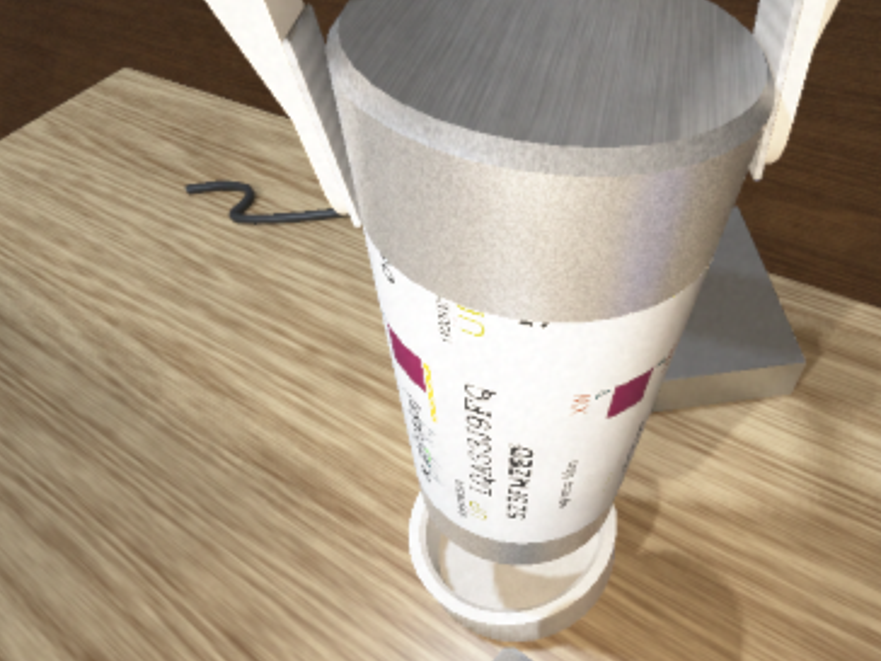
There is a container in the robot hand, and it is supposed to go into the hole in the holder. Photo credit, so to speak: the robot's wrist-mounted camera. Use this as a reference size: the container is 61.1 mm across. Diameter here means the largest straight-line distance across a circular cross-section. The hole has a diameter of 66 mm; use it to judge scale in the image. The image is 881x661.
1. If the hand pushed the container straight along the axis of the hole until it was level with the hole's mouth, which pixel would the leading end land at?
[530, 523]
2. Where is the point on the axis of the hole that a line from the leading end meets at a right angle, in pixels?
[496, 476]
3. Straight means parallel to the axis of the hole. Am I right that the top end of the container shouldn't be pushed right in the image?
Yes
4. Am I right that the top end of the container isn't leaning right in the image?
No
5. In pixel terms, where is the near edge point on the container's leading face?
[542, 559]
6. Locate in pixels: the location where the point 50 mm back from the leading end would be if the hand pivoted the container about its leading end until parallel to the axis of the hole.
[491, 370]
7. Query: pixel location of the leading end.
[518, 478]
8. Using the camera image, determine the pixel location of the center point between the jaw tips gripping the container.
[550, 182]
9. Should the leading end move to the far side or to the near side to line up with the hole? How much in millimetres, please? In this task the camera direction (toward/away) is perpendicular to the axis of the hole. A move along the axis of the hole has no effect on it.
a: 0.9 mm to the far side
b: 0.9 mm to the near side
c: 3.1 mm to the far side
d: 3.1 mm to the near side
c
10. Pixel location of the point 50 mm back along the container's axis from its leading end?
[528, 366]
